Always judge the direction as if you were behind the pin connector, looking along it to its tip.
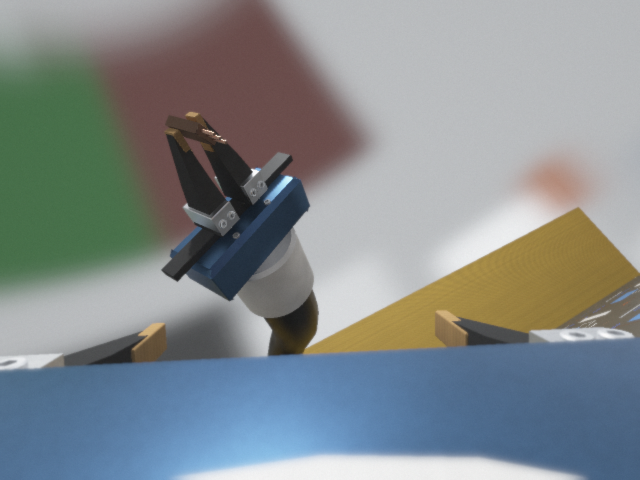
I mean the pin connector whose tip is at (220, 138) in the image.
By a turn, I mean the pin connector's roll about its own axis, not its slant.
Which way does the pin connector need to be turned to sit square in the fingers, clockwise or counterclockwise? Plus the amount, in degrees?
Counterclockwise, 29°
